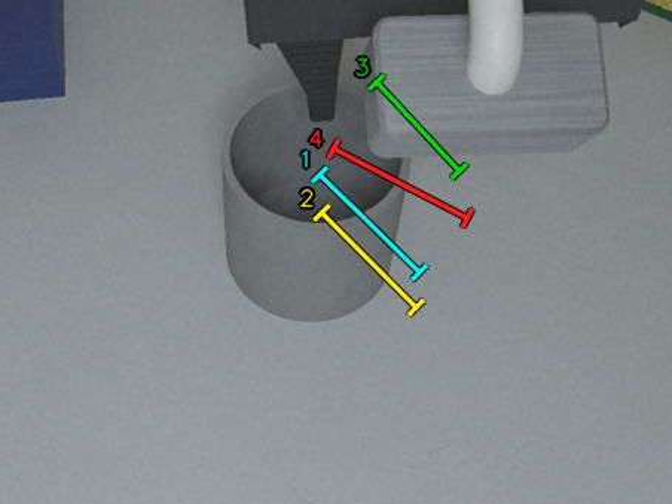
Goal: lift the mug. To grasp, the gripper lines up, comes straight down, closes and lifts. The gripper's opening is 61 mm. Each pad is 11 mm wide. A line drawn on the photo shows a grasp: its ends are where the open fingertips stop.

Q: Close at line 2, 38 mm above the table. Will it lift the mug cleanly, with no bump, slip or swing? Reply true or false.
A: true
